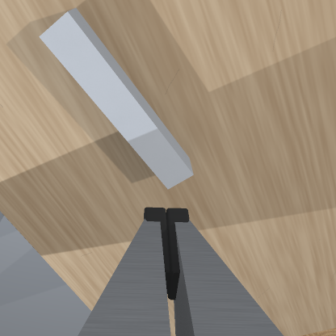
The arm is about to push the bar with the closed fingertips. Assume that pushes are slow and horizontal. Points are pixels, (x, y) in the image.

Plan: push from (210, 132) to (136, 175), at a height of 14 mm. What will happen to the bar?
It slides, and turns clockwise by about 35° (seen from above).
